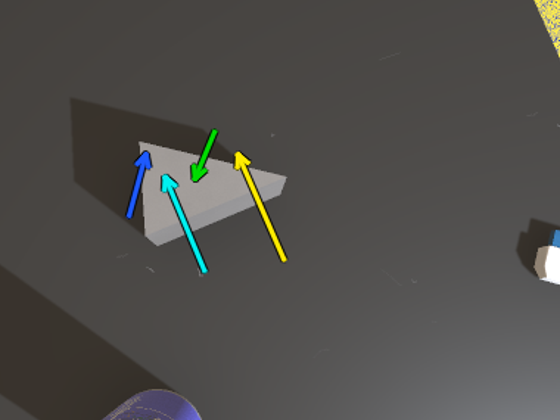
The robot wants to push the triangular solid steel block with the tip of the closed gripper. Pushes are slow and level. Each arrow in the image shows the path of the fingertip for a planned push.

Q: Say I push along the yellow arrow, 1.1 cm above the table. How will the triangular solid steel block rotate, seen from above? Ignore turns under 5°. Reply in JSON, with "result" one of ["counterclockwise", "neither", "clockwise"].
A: {"result": "counterclockwise"}
